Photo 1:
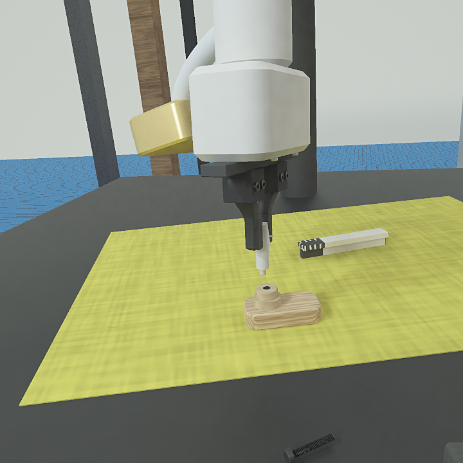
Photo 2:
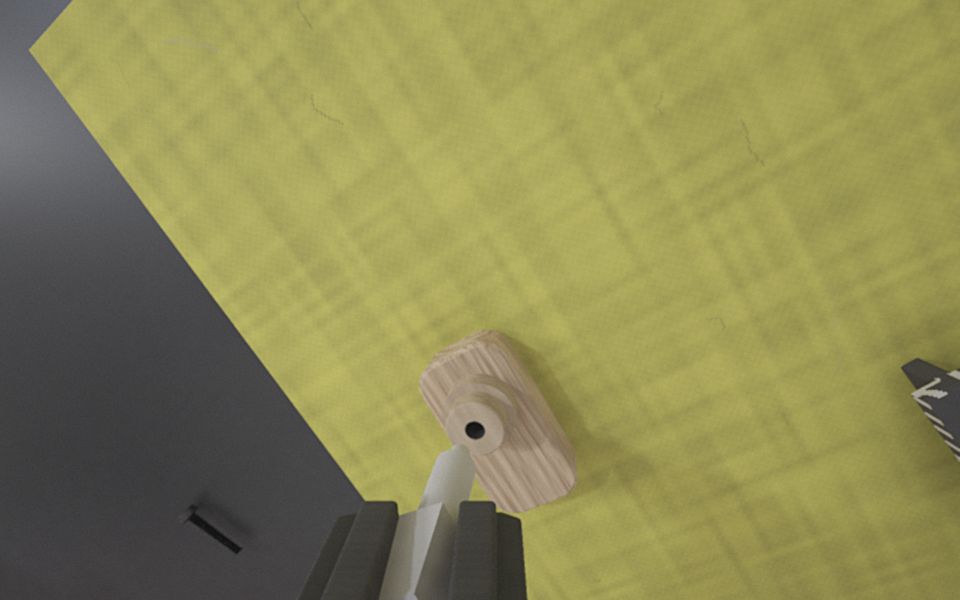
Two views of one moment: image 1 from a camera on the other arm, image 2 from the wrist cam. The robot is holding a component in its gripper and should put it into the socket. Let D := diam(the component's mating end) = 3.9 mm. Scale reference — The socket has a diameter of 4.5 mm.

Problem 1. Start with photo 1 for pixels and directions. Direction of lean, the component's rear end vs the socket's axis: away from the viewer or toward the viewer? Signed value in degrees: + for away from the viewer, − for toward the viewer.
-2

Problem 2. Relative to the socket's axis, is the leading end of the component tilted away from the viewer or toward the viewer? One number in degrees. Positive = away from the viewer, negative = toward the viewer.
2

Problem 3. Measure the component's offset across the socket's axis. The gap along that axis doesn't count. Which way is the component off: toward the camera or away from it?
Toward the camera, 0.6 mm.

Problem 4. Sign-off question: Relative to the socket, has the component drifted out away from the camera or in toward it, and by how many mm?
In toward the camera, 0.6 mm

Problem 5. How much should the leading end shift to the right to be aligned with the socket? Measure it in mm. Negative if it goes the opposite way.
1.8

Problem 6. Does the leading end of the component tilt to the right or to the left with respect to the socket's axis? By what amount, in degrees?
Left, 2°

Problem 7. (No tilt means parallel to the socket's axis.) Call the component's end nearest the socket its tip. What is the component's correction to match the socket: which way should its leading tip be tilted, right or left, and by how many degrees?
Right, 2 degrees
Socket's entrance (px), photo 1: (266, 287)
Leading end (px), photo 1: (262, 273)
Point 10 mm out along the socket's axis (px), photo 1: (265, 273)
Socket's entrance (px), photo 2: (474, 430)
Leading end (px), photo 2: (460, 451)
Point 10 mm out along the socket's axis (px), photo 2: (467, 457)
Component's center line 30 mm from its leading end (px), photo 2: (415, 594)
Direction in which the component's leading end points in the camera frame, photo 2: [0.16, -0.30, 0.94]
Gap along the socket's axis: 10.1 mm
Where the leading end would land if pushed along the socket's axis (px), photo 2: (468, 424)
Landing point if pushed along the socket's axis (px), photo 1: (263, 288)
